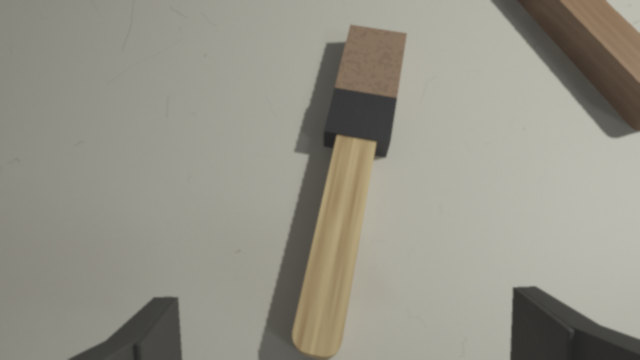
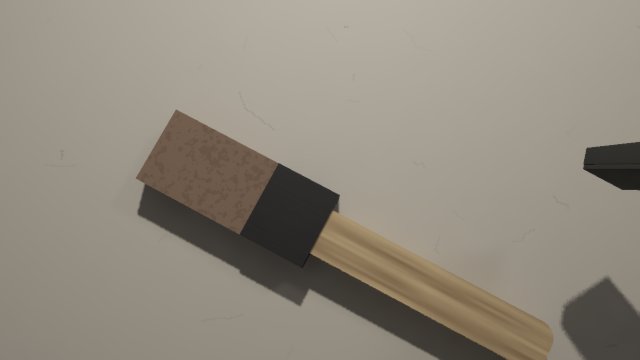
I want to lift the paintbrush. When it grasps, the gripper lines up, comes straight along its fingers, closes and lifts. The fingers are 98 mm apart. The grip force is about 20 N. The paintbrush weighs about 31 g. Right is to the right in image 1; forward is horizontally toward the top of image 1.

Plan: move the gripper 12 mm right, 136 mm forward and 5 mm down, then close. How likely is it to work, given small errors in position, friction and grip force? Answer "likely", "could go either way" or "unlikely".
unlikely
